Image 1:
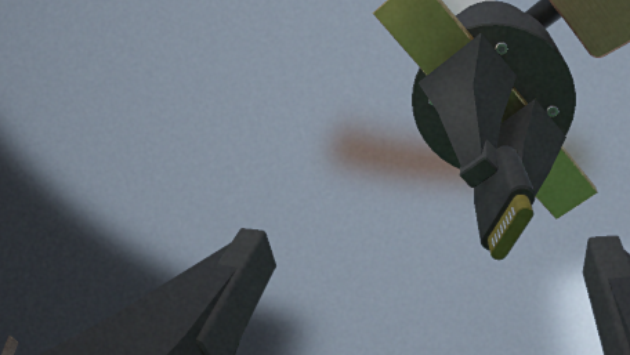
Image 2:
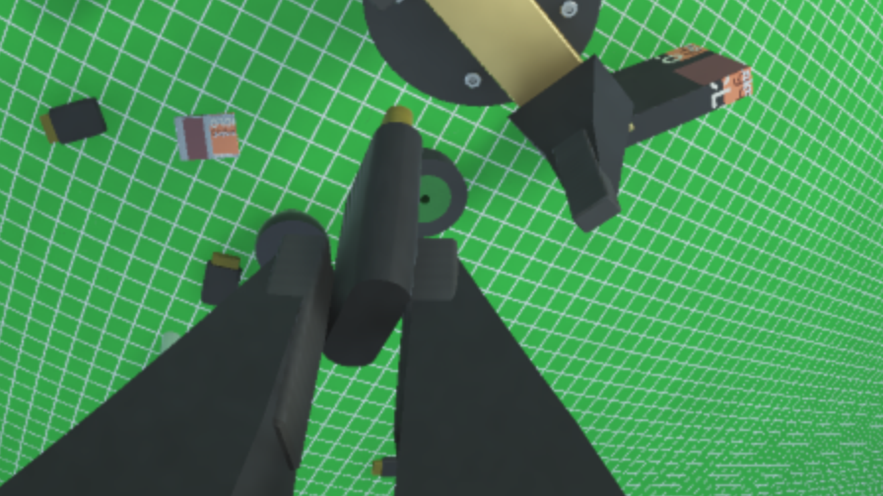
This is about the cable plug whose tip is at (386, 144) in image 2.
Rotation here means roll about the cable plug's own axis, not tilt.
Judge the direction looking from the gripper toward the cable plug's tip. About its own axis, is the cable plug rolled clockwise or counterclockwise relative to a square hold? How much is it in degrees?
Clockwise, 22°
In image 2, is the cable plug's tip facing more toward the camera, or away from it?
Away
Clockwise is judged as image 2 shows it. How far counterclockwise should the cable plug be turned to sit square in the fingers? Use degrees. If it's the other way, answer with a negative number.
+22
